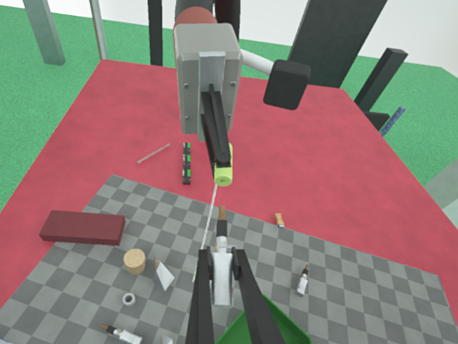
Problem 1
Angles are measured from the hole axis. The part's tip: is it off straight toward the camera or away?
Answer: Toward, by 2.0°.
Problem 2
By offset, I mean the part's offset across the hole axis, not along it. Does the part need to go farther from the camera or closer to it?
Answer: Farther from the camera, by 10 mm.
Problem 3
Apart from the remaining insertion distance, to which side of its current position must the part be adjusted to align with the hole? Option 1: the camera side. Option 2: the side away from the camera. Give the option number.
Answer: 2
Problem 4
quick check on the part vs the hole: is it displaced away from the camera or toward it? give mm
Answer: toward the camera, 10 mm
